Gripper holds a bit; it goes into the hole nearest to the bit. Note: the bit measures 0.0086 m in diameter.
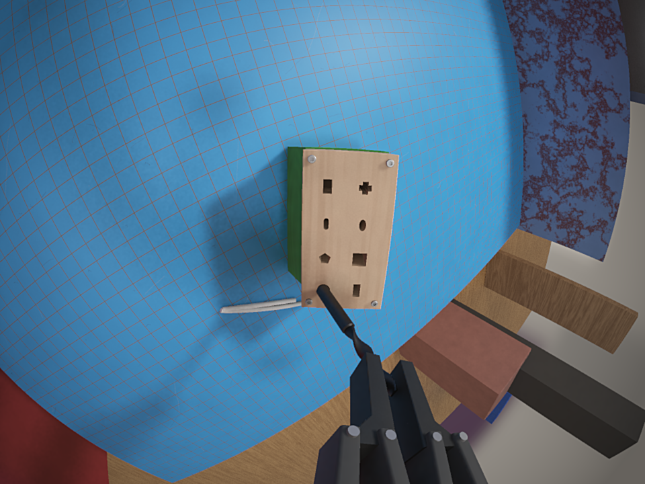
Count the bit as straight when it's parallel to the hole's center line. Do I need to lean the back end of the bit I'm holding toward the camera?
Yes.
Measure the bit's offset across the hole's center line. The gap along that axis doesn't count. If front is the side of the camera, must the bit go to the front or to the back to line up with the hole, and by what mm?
To the back, 2.2 mm.
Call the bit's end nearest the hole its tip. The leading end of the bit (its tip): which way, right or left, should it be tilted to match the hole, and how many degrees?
Right, 26°
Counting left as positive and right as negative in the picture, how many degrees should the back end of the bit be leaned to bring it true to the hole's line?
26°
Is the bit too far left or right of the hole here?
left
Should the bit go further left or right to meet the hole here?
right
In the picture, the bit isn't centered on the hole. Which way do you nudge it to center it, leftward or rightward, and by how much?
Rightward, 1.4 mm
